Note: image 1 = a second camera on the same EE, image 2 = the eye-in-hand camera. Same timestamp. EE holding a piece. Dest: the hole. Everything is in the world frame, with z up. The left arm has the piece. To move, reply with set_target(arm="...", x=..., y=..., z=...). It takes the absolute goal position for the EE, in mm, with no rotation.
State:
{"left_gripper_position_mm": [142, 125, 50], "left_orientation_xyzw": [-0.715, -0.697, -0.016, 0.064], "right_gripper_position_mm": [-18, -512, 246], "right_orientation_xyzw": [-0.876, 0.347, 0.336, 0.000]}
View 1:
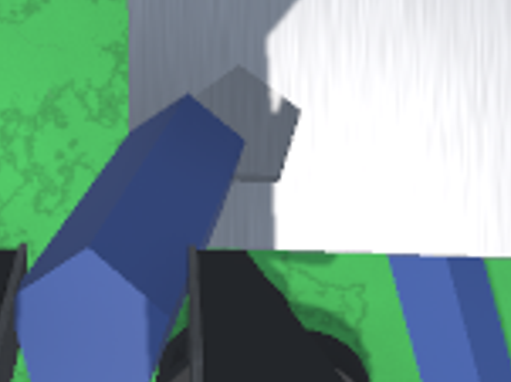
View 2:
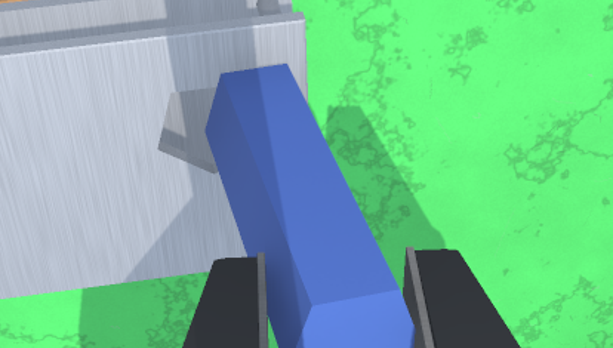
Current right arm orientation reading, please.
[-0.876, 0.347, 0.336, 0.000]
